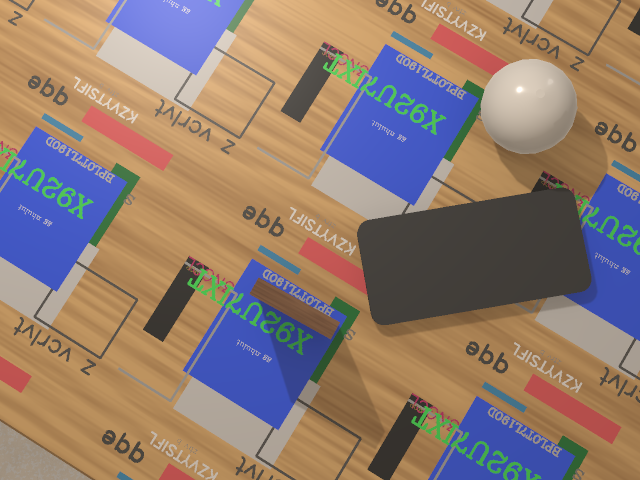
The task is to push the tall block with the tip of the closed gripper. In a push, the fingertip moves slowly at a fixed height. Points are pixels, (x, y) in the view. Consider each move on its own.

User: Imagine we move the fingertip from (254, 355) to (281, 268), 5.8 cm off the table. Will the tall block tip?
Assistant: Yes.

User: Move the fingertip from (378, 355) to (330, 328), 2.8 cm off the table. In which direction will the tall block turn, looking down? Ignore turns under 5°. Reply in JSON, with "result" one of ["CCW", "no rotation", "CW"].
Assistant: {"result": "no rotation"}

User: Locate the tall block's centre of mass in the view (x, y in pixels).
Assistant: (296, 309)

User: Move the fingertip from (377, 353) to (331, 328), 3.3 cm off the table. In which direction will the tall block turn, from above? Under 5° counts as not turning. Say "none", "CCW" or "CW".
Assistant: none

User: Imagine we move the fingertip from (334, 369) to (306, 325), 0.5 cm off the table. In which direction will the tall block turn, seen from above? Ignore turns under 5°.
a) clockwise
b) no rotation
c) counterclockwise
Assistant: c

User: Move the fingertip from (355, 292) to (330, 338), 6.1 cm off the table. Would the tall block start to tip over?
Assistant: Yes

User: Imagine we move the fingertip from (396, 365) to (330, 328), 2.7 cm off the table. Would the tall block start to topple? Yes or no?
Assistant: No
